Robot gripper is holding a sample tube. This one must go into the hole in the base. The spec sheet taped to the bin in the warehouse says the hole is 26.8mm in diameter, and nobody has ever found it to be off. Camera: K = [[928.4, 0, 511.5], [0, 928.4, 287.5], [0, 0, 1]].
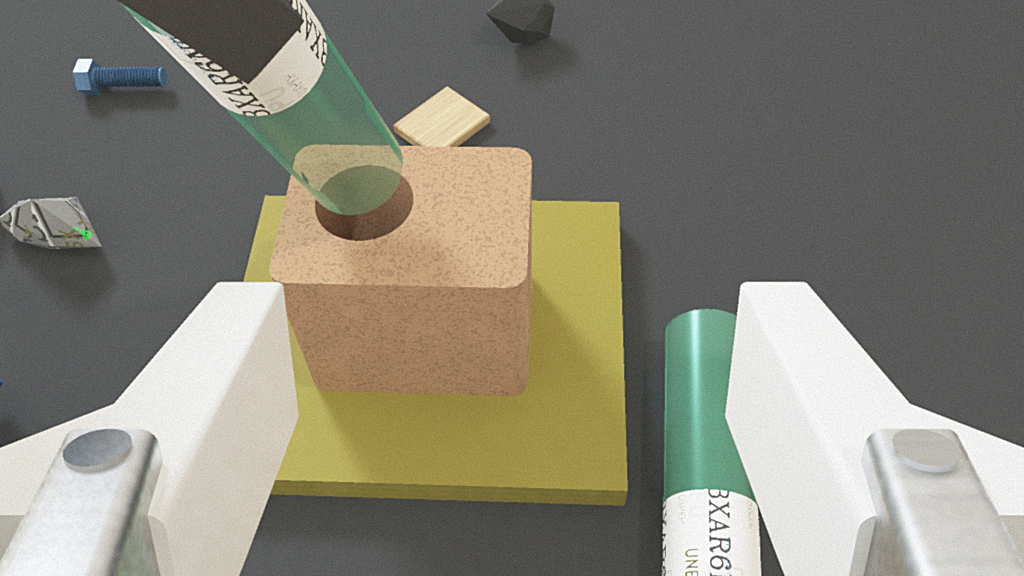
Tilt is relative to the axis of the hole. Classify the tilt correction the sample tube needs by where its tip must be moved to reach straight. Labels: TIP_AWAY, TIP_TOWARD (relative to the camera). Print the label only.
TIP_TOWARD
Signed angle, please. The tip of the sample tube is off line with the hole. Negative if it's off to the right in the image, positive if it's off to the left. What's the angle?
-12°
